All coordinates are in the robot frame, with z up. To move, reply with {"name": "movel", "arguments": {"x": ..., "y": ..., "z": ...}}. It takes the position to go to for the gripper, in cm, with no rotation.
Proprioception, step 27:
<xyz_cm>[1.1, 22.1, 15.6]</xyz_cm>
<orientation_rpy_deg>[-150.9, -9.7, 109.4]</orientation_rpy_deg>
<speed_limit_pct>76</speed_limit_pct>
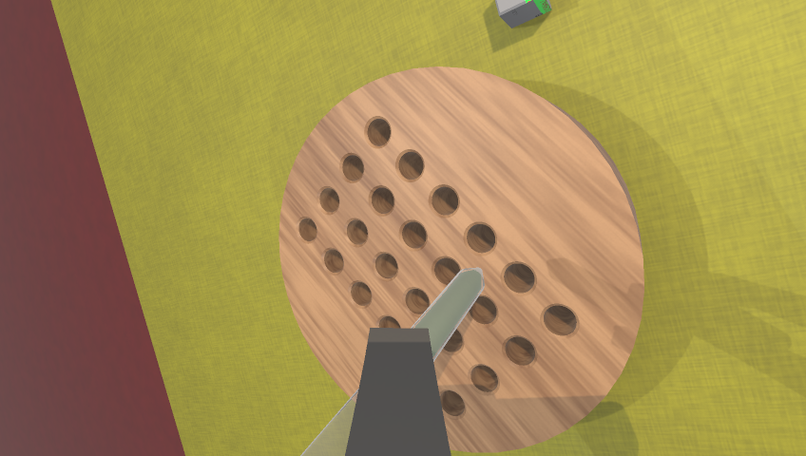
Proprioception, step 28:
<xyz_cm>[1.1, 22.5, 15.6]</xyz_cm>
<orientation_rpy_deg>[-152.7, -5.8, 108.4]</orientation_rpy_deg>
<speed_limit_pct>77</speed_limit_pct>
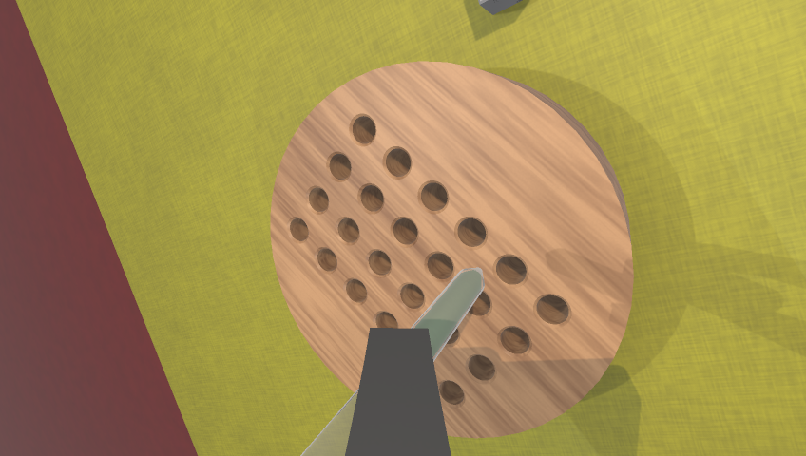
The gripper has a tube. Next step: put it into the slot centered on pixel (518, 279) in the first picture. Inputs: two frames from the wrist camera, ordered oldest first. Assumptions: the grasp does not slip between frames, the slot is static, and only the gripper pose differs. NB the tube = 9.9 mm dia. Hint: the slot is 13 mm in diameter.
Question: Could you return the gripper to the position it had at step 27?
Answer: {"name": "movel", "arguments": {"x": 1.1, "y": 22.1, "z": 15.6}}

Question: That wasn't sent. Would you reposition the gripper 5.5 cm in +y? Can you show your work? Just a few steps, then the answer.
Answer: Now at [1.1, 22.5, 15.6]
Move by [0.0, 5.5, 0.0]
x: 1.1 + 0.0 = 1.1
y: 22.5 + 5.5 = 28.0
z: 15.6 + 0.0 = 15.6
Final answer: {"name": "movel", "arguments": {"x": 1.1, "y": 28.0, "z": 15.6}}
